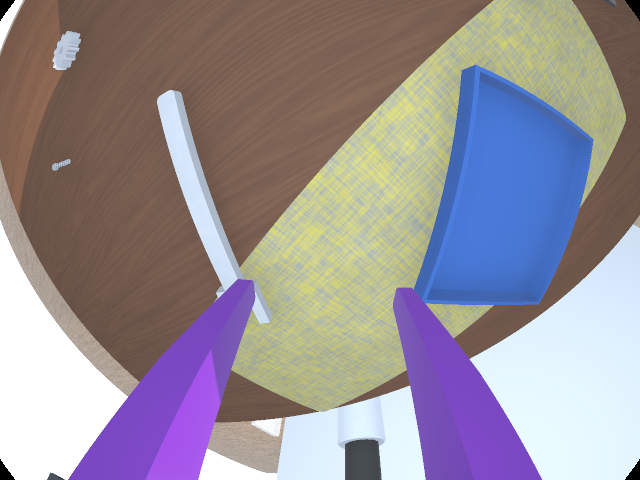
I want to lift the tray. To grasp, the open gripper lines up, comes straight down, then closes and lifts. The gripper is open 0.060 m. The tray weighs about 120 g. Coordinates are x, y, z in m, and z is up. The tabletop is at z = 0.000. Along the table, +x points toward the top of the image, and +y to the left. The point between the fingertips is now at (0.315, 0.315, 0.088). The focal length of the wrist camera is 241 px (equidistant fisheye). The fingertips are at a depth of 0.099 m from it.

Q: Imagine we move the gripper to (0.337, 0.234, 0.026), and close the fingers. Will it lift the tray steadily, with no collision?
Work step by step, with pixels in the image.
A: Open fingertips: (409, 203) and (485, 211)
Their height above the table: 0.026 m
Way in: clear.
Between the pads: nothing. They close 0.006 m short of it.
Answer: No
